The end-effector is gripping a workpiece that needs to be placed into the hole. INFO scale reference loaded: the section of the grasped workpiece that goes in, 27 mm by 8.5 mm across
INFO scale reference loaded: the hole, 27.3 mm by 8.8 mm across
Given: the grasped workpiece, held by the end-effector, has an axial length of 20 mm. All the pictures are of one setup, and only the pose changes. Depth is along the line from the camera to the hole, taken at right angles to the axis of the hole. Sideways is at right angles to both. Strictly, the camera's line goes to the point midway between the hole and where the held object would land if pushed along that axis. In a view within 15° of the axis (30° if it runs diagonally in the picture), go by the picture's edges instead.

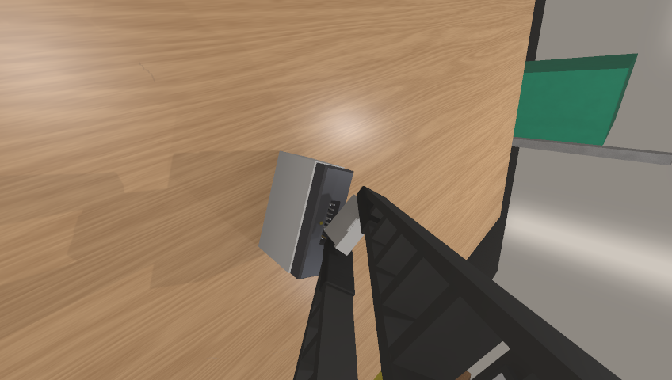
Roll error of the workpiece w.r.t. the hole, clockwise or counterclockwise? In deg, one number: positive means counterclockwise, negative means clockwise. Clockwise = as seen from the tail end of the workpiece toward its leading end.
-25

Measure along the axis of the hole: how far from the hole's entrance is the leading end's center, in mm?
7 mm

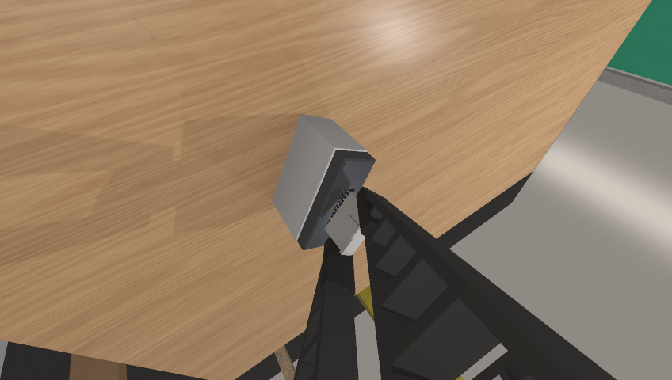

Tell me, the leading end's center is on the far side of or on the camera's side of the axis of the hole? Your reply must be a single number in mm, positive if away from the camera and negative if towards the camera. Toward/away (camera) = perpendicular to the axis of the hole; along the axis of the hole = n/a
-3

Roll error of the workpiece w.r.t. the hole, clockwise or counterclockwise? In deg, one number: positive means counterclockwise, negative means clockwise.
-17

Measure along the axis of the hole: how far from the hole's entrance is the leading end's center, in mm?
5 mm

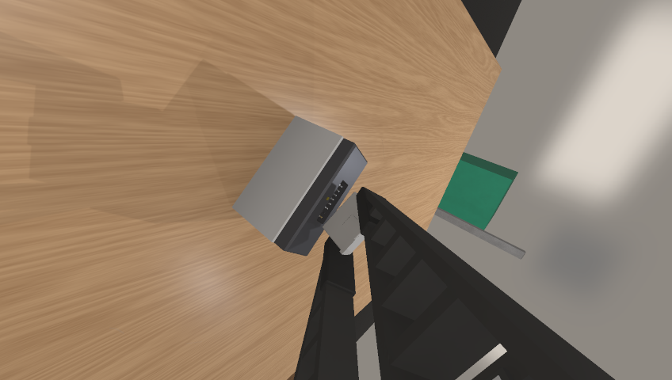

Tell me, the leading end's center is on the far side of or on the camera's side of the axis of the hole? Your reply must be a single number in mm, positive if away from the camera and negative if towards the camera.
2

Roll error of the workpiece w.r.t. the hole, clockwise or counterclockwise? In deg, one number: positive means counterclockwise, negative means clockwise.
4

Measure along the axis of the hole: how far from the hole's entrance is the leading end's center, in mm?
6 mm

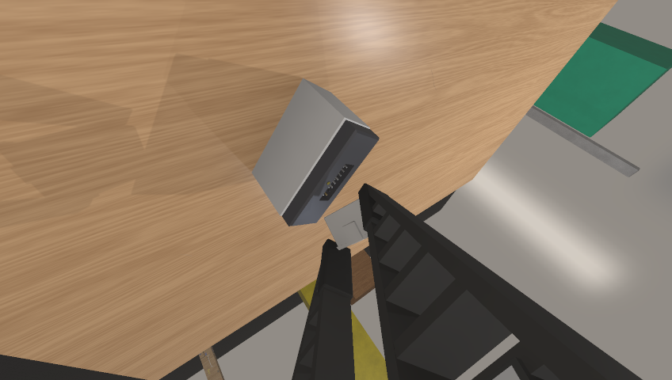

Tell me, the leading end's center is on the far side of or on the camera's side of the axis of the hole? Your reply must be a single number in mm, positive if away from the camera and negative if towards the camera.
2

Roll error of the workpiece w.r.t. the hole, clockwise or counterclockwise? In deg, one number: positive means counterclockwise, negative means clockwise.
0

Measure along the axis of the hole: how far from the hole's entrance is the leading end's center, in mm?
13 mm

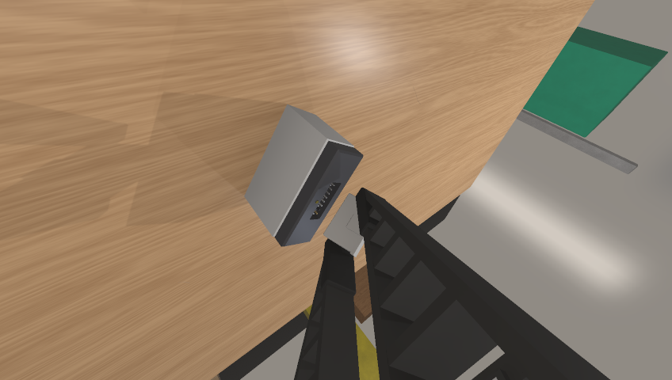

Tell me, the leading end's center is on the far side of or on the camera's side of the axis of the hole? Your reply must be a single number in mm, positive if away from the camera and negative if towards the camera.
0

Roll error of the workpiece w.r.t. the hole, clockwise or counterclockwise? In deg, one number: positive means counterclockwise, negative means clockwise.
-30

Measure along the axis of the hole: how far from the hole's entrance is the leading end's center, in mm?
12 mm

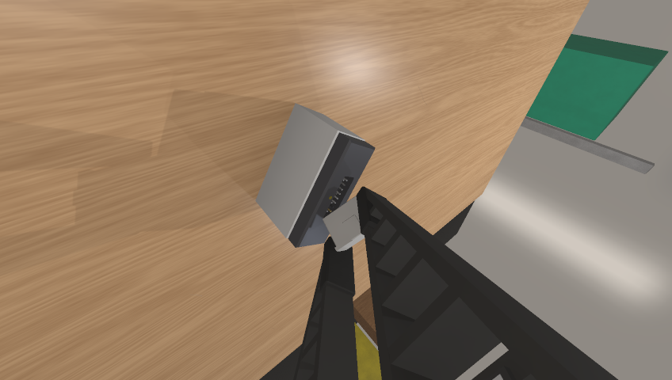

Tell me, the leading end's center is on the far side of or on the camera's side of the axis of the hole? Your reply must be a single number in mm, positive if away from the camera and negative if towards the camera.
3

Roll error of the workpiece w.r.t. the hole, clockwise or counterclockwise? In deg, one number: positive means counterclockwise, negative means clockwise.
-20

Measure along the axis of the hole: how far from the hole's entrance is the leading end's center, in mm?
5 mm

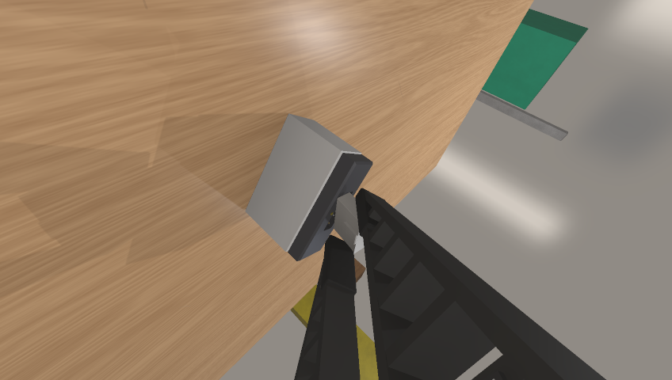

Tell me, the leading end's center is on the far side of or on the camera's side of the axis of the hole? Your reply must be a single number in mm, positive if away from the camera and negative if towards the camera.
-2

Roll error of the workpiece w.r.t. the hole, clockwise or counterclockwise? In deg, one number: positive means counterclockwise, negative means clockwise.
32

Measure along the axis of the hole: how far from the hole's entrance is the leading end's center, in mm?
2 mm

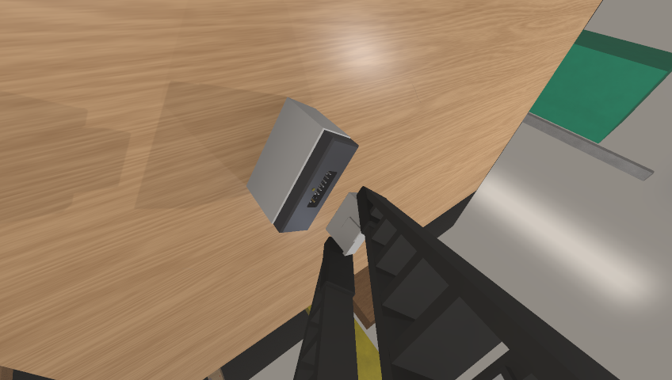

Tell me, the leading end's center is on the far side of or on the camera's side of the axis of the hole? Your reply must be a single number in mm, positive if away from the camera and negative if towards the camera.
0

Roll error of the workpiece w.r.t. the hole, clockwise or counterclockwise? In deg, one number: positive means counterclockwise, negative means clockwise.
0

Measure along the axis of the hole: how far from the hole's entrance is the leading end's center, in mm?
19 mm
